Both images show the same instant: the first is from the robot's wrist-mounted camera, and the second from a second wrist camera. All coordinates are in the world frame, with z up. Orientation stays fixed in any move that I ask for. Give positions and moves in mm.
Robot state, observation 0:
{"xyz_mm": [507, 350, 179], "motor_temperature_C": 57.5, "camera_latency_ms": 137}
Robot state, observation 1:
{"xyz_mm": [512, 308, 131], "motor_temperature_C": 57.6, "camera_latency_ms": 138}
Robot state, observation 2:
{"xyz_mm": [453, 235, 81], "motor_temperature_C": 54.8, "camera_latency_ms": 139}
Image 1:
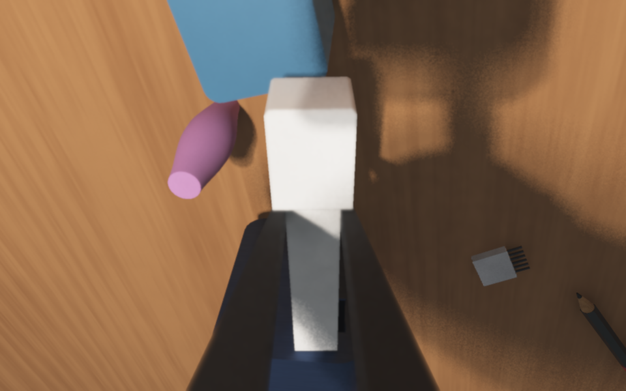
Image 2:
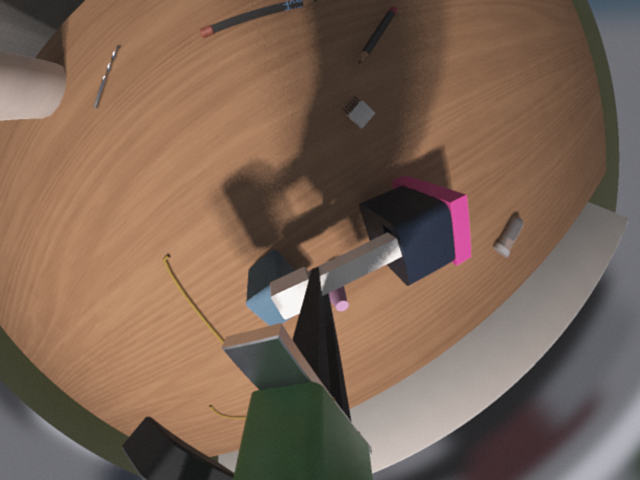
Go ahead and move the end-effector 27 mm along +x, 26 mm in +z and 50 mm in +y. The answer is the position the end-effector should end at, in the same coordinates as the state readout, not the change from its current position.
[480, 285, 107]
